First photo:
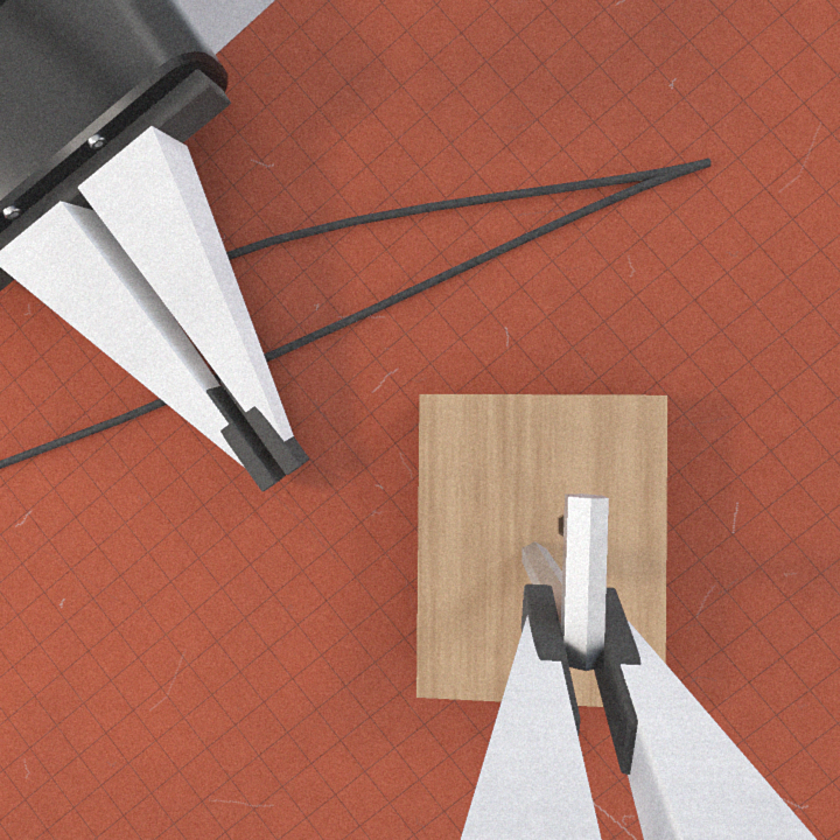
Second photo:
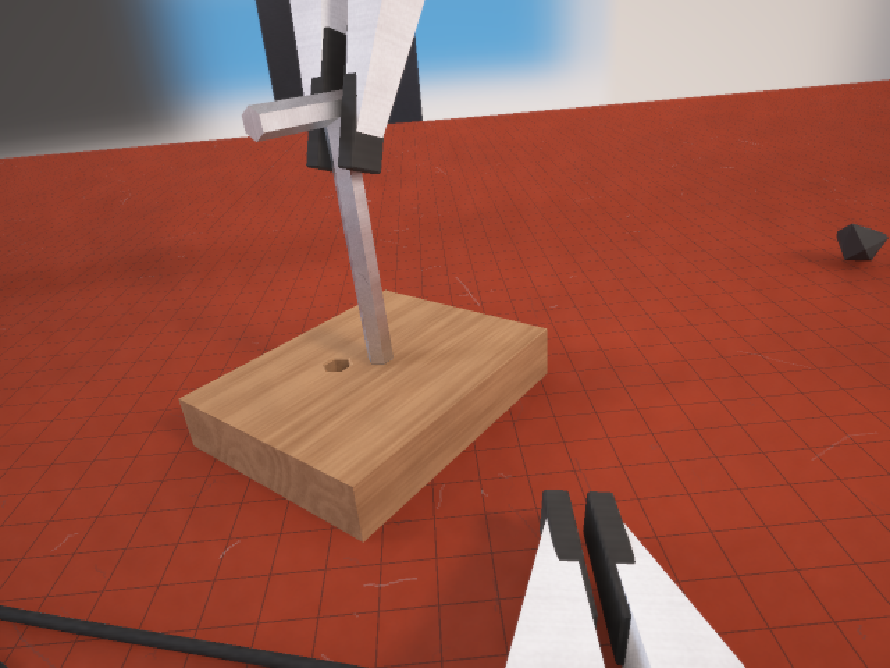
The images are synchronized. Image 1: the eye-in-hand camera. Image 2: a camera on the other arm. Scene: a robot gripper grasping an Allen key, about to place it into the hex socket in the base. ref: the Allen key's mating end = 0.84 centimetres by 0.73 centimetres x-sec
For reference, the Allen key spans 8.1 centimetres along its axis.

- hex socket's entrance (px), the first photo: [571, 526]
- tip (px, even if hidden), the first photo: [534, 555]
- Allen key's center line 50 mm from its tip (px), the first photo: [559, 600]
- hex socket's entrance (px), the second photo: [337, 364]
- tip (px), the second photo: [381, 359]
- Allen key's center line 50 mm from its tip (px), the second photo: [353, 205]
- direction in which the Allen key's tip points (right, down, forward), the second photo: [0.12, 0.90, 0.42]
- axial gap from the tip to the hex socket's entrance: 0.3 mm
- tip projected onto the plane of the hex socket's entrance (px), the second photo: [381, 360]
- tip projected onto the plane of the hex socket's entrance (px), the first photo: [534, 554]
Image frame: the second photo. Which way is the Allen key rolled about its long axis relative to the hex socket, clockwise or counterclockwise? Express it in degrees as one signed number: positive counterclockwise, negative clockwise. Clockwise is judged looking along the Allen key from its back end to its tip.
-1
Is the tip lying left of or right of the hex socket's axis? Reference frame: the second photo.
right
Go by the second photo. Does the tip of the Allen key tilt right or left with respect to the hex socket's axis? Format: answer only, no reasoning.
right
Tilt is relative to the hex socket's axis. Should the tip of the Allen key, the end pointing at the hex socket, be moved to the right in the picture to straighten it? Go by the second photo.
No
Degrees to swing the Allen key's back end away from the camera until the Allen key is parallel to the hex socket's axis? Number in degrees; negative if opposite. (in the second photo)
-2
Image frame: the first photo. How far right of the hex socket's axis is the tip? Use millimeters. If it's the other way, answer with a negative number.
-11.2
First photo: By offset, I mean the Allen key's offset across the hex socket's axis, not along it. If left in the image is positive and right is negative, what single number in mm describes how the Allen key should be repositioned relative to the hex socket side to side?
-11.2 mm
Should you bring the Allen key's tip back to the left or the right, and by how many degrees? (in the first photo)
The right, 3°
